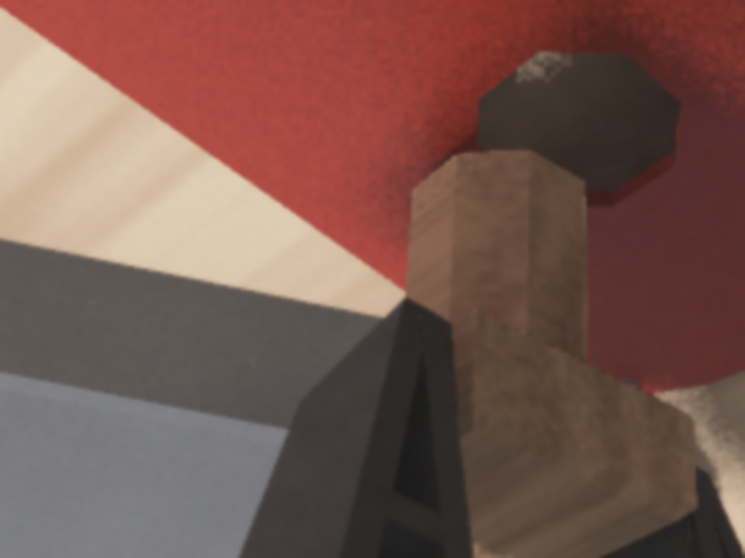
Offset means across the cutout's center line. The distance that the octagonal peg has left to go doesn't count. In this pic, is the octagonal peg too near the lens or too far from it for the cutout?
Too far
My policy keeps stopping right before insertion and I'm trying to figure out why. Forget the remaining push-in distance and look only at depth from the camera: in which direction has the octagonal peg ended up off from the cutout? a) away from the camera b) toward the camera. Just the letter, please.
a
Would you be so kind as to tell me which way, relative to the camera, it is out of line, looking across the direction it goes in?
Away from the camera
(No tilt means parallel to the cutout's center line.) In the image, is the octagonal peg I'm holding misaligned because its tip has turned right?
No
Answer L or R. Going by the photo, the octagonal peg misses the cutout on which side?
L
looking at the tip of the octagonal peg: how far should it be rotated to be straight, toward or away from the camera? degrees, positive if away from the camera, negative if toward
+7°
